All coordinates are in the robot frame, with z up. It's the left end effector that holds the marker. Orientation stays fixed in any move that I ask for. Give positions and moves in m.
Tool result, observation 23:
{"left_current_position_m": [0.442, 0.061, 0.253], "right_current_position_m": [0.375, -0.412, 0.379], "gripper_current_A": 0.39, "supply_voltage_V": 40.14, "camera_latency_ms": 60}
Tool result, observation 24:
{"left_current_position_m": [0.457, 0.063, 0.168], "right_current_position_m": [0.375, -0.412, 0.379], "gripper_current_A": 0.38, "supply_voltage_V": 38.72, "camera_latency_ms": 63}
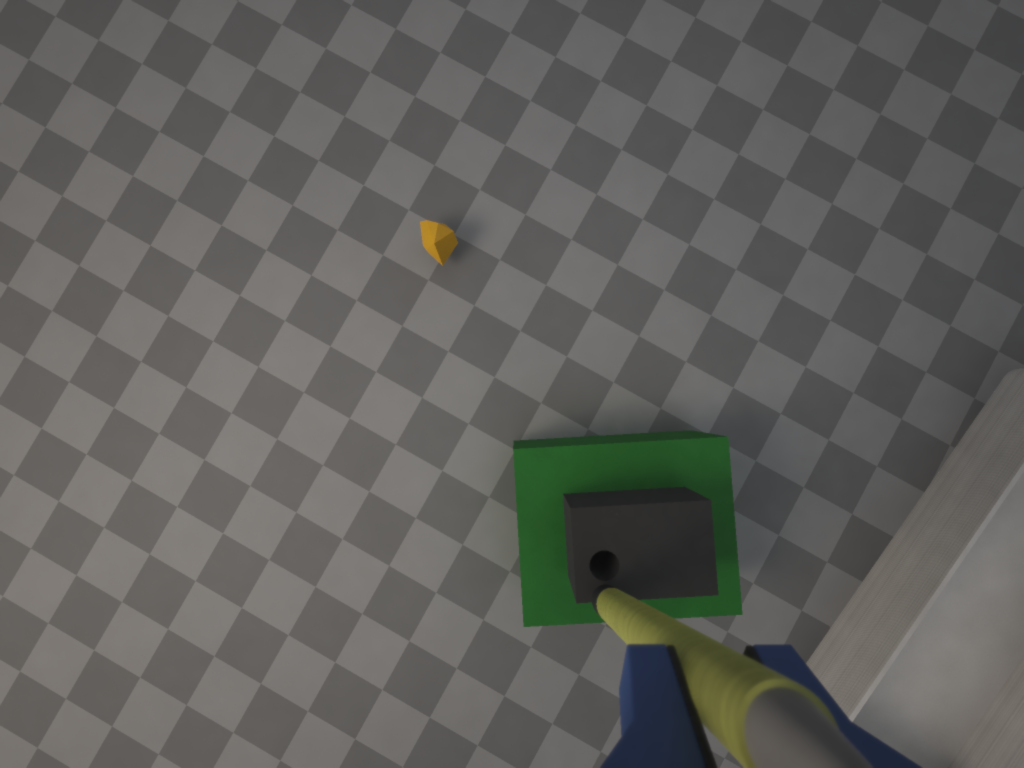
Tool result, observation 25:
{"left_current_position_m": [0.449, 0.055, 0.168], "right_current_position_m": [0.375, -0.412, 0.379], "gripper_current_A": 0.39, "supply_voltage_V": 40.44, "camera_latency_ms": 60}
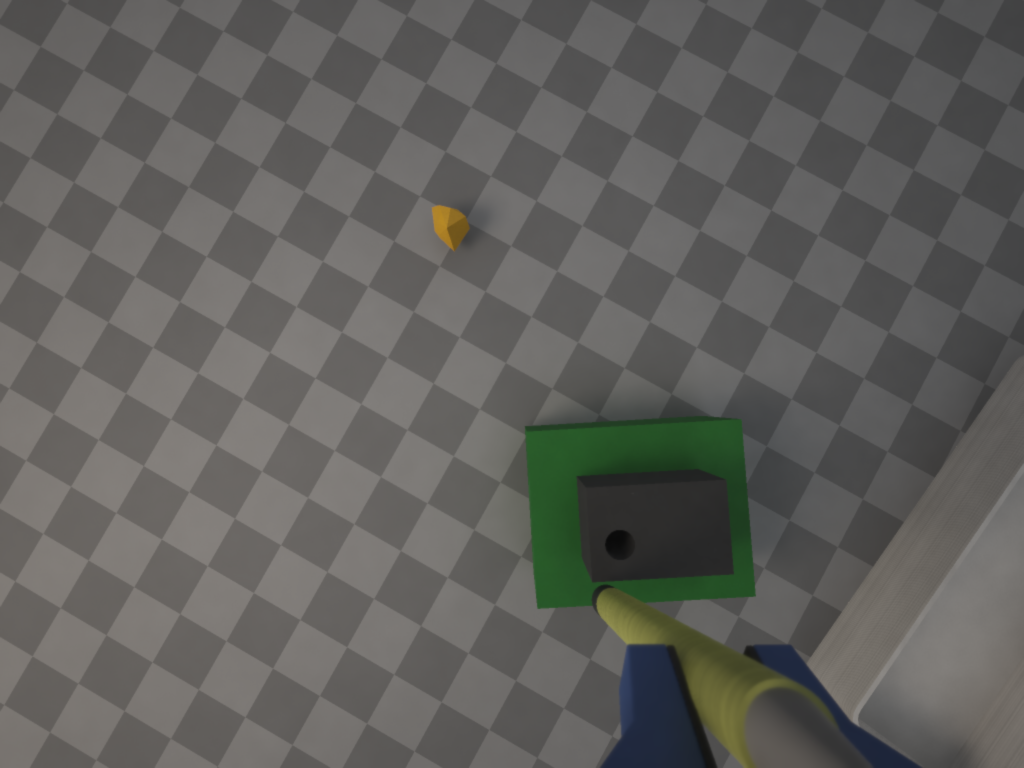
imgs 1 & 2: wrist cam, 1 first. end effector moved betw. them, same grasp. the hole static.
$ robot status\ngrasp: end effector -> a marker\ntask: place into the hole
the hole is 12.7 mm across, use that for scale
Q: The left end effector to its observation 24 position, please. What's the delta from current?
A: [0.008, 0.008, 0.000]
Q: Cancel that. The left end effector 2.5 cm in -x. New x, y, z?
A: [0.424, 0.055, 0.168]
